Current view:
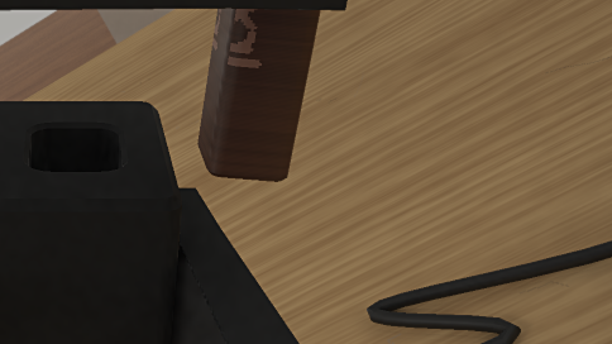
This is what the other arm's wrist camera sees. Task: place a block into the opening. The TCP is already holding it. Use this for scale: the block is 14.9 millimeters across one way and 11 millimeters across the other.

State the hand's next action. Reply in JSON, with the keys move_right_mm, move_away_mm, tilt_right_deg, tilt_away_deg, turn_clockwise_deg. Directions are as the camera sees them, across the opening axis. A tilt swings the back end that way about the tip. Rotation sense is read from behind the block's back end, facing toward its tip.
{"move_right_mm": -25.1, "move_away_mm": 17.9, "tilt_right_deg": -4, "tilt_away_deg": -6, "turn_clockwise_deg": -2}
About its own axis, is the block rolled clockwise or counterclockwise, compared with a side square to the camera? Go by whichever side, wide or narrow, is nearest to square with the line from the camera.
counterclockwise
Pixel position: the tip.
(240, 162)
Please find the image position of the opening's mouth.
(75, 145)
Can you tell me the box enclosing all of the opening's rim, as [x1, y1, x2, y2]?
[27, 123, 124, 169]
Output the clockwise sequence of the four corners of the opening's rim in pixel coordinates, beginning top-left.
(31, 123), (117, 123), (124, 169), (27, 169)
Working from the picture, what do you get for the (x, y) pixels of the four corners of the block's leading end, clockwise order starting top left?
(199, 145), (265, 150), (284, 182), (211, 176)
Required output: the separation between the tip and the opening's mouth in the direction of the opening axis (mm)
6
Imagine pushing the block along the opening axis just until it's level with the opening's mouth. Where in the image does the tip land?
(235, 201)
